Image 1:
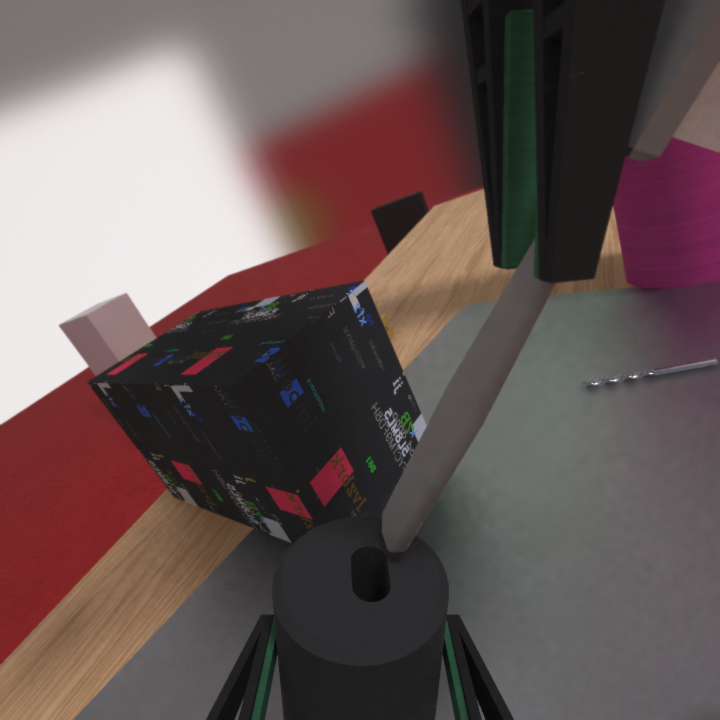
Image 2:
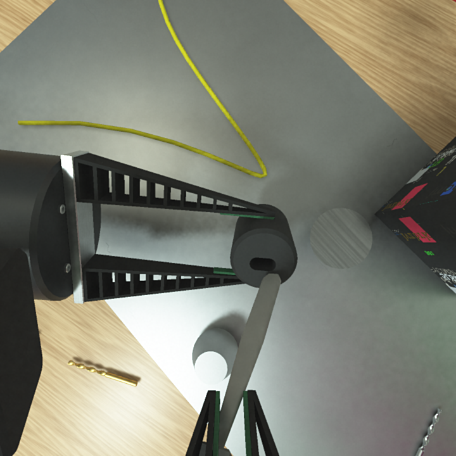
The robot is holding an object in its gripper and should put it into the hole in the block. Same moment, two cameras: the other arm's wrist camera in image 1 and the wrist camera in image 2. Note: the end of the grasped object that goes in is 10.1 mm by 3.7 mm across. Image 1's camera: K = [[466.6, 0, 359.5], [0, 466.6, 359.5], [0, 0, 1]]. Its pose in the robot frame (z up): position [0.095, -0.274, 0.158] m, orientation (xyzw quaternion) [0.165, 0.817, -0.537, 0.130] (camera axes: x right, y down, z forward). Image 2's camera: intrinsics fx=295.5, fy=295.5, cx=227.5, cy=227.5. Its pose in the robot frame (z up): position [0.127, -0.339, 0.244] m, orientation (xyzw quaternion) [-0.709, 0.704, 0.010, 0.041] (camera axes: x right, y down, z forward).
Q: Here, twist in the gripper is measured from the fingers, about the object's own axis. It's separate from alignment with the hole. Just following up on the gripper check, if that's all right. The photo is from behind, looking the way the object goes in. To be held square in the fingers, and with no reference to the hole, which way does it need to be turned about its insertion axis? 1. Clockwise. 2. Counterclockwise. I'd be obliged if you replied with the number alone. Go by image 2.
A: 1

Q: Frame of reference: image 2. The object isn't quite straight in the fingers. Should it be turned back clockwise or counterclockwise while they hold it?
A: It should be turned back clockwise, 14 degrees.

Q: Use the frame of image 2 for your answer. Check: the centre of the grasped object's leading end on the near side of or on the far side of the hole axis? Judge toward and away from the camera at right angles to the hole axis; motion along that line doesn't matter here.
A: far side

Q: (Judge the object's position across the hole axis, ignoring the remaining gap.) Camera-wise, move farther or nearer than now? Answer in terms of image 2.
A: Nearer

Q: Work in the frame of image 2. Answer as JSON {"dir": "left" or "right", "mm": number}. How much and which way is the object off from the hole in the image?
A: {"dir": "right", "mm": 5.3}

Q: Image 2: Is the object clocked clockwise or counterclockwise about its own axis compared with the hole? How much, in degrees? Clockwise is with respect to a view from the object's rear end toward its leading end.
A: counterclockwise, 14 degrees

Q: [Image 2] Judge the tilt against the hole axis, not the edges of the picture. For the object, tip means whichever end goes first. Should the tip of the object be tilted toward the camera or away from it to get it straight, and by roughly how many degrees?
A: Away from the camera, 12°

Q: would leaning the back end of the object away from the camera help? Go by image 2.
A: no

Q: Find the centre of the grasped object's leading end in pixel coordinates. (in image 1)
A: (389, 539)

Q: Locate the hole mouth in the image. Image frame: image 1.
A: (370, 572)

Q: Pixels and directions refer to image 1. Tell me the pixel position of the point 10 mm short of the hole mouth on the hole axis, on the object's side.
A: (370, 534)

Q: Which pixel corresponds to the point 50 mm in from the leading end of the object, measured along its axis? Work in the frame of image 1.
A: (487, 363)

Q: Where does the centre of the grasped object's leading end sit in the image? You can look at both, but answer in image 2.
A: (273, 275)

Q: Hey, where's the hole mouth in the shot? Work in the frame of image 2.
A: (262, 264)

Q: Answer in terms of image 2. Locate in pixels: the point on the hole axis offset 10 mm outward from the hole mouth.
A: (263, 273)

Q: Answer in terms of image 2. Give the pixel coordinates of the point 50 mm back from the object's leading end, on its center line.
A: (246, 357)

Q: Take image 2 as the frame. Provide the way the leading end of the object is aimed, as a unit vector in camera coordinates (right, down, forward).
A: [0.34, -0.55, 0.77]

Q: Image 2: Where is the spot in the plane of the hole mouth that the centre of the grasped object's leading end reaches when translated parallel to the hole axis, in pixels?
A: (273, 272)

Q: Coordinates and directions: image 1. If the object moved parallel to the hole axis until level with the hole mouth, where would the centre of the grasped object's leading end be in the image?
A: (388, 548)

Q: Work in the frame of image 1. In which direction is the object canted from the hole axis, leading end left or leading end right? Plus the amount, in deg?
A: left, 16 degrees

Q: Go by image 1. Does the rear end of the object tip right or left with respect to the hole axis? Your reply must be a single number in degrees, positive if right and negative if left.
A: +16
